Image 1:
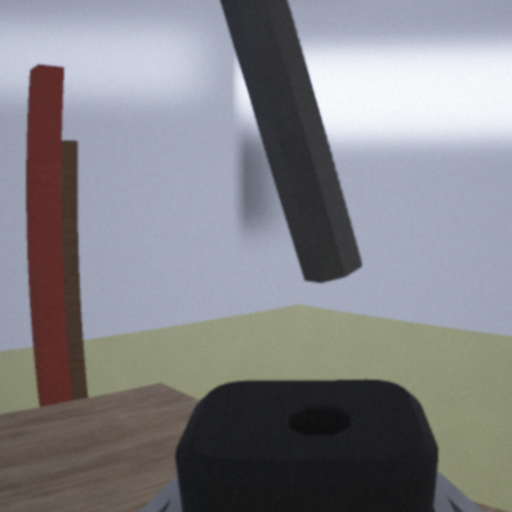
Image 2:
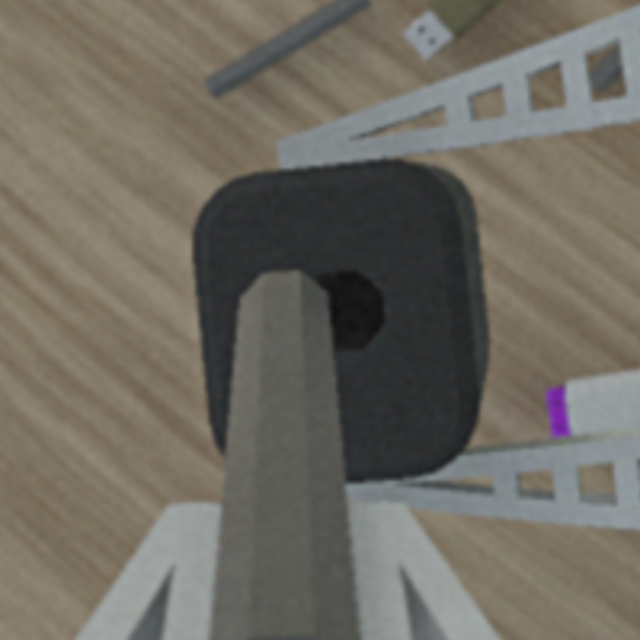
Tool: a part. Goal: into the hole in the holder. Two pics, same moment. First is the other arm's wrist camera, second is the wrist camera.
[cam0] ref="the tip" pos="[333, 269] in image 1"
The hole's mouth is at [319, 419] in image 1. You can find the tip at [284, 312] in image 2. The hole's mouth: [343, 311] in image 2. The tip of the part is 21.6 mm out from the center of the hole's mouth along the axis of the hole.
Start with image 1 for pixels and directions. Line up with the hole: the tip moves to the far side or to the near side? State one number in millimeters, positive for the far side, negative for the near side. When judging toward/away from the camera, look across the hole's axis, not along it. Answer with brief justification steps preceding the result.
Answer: Tip at [333, 269], hole at [319, 419]
Gap along the axis ≈ 21.6 mm
Pushed straight in, it lands at [333, 411]
Its miss has a component of 8.0 px to the far side
Scale that way ≈ 3.07 px/mm
Offset = 8.0 / 3.07 = 2.6 mm
Answer: -2.6

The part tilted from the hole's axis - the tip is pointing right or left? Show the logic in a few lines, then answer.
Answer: Tip at [333, 269]
30 mm back along its center line: [270, 54]
If it were straight, that would be at [330, 48]
The difference has a component of 58.2 px left
At about 7.66 px/mm, that's 58.2 / 7.66 = 7.6 mm
Its tail end leans asin(7.6 / 30) = 15° that way, so its tip points right
Answer: right

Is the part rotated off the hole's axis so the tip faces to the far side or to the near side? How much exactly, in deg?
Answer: far side, 8°
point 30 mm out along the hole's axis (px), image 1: [316, 210]
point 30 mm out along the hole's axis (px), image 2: [300, 342]
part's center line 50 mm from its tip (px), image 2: [285, 578]
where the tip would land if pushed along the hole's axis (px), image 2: [317, 294]

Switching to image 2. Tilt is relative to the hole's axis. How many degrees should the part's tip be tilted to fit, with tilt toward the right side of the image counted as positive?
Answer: 9°

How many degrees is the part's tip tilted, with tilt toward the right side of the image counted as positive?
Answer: -9°
